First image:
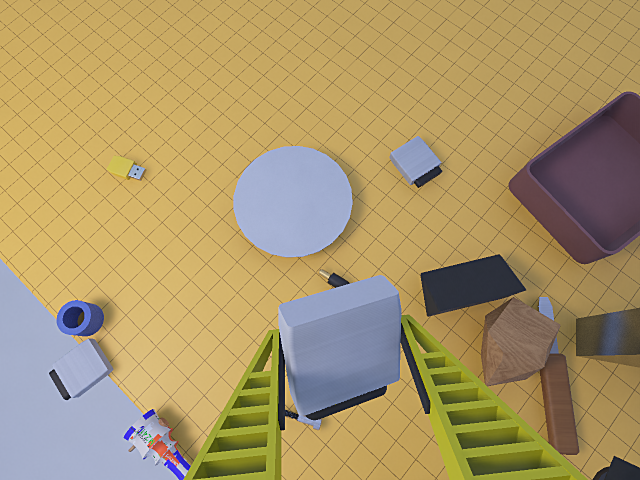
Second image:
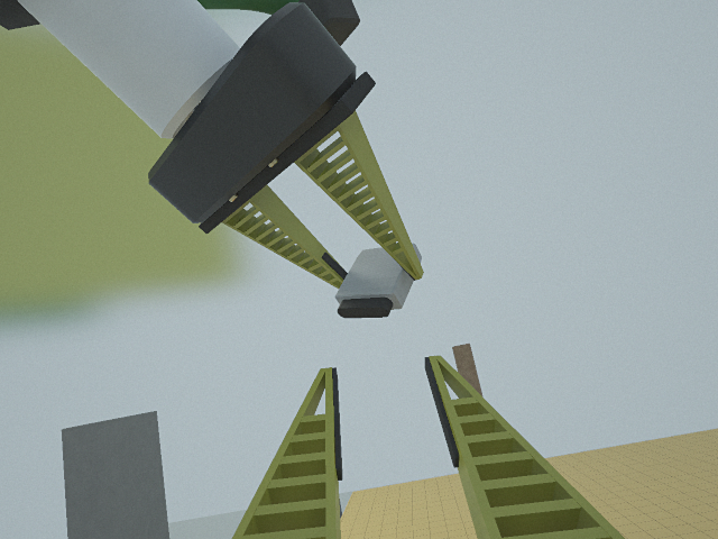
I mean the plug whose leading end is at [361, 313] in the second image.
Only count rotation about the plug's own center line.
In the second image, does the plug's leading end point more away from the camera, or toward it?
toward
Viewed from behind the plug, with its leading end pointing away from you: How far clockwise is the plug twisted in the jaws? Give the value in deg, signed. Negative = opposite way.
-17
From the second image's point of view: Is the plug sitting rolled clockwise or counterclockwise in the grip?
clockwise
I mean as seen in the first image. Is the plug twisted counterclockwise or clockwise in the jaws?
counterclockwise
